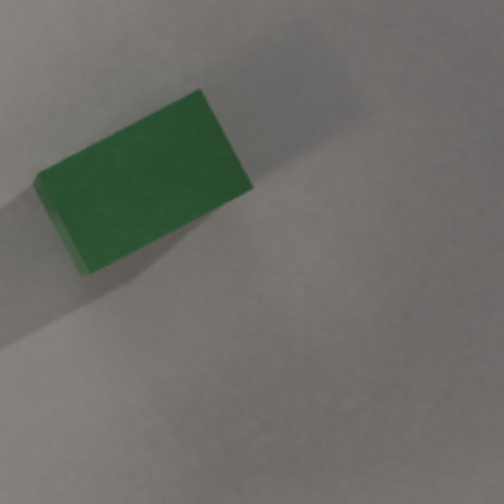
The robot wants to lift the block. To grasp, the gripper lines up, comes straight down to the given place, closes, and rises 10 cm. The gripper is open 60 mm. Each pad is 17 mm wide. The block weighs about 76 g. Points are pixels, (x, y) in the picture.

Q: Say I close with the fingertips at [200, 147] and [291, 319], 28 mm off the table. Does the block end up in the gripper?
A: No
